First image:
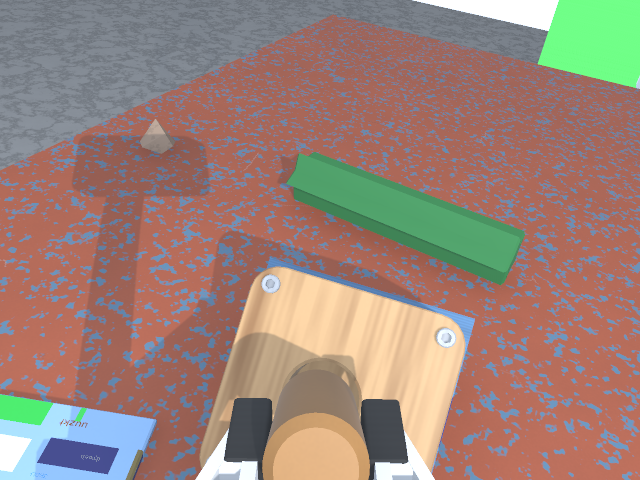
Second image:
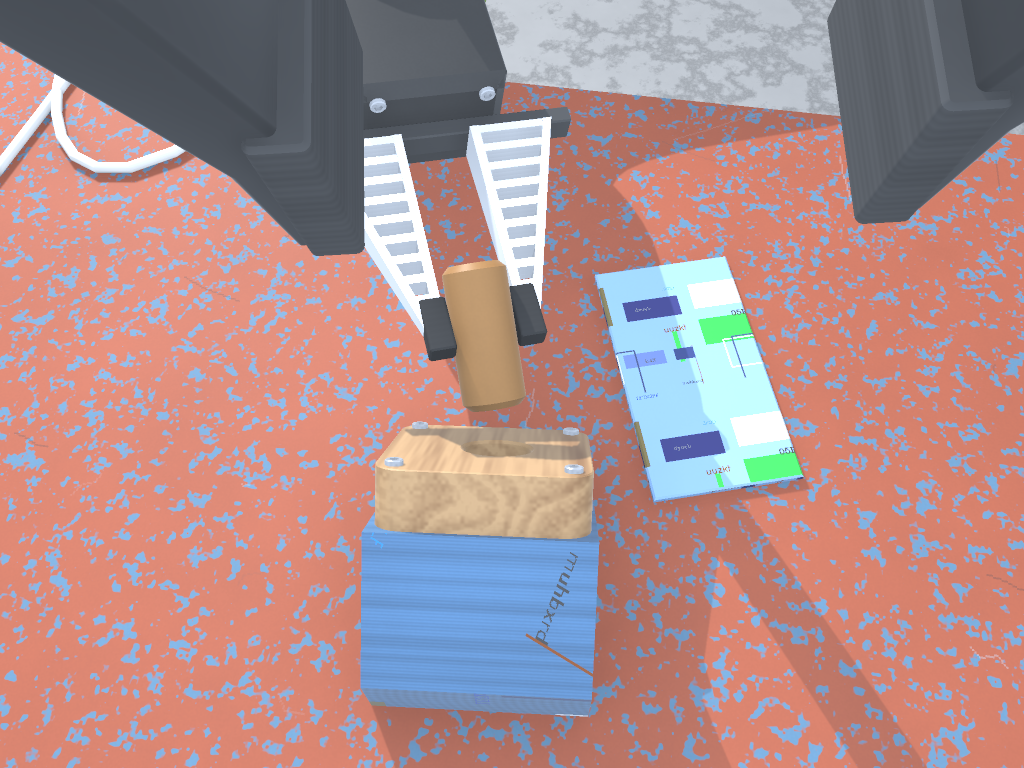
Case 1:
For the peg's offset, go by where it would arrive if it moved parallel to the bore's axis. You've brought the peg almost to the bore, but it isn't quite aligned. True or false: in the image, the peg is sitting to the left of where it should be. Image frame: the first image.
False
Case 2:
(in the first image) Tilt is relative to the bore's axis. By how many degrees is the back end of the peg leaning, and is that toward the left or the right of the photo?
9°, toward the right.
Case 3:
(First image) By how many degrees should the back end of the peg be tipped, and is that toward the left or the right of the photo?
9°, toward the left.
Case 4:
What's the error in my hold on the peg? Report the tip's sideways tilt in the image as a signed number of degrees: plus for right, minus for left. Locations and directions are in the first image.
-9°
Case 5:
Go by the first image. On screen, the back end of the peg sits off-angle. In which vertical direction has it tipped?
Down
